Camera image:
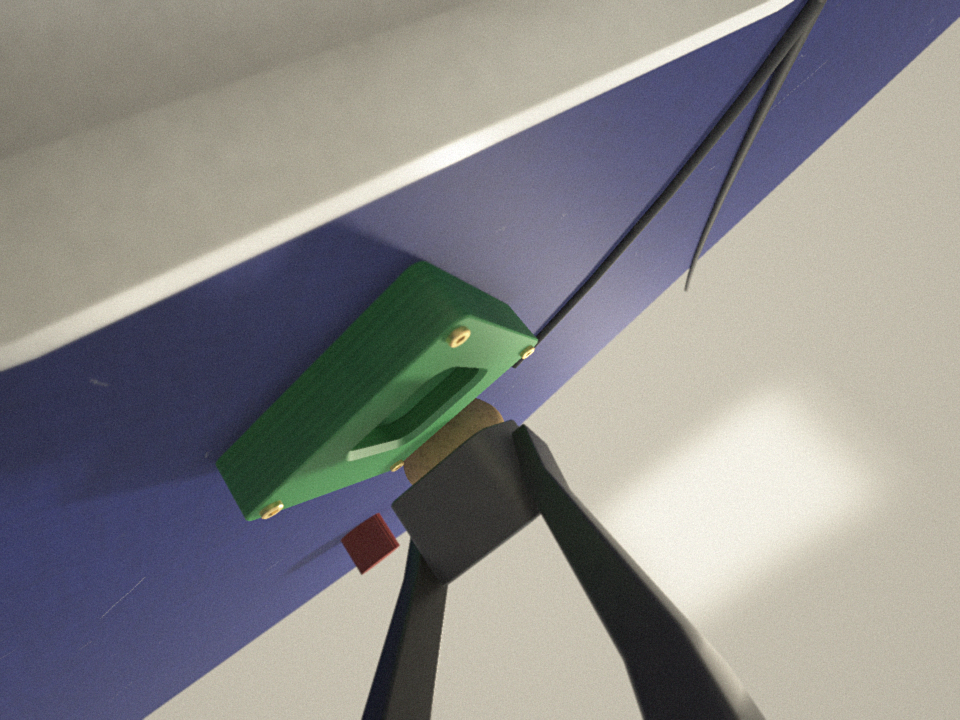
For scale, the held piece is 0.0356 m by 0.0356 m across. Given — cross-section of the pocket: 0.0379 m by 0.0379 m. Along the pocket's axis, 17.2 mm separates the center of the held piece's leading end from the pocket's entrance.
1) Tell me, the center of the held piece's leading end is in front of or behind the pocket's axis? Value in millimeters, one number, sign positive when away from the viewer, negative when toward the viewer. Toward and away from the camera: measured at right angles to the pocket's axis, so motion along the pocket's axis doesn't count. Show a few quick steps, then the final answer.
Leading end at (455, 459), pocket at (422, 412)
Gap along the axis ≈ 17.2 mm
Pushed straight in, it lands at (422, 413)
Its miss has a component of 0.7 px away from the viewer
Scale that way ≈ 0.77 px/mm
Offset = 0.7 / 0.77 = 0.9 mm
So: 0.9

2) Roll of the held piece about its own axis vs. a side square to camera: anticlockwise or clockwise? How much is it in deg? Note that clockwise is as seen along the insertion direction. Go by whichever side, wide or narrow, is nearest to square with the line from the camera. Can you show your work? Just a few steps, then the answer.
Across its leading end, its midline runs from (415, 493) to (499, 423)
Square to the camera, that would run from (407, 495) to (502, 424)
So it's rolled about 24° anticlockwise
So: Anticlockwise, 24°

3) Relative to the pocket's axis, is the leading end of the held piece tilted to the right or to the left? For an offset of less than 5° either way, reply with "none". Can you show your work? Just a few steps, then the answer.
Leading end at (455, 459)
20 mm back along its center line: (497, 517)
If it were straight, that would be at (497, 517)
The difference has a component of 0.4 px to the left
At about 3.6 px/mm, that's 0.4 / 3.6 = 0.1 mm
Its rear end leans asin(0.1 / 20) = 0° that way
So: none

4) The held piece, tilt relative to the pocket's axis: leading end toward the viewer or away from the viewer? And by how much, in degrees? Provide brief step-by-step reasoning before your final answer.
If it were straight, the held piece would be seen about 84° from end-on
It's seen about 84° from end-on
Its rear end leans 84 - 84 = 0°
So: 0°
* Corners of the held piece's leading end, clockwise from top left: (384, 508), (478, 429), (515, 418), (439, 481)
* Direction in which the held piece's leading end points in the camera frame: [-0.60, -0.76, 0.26]
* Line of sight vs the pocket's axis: 77°
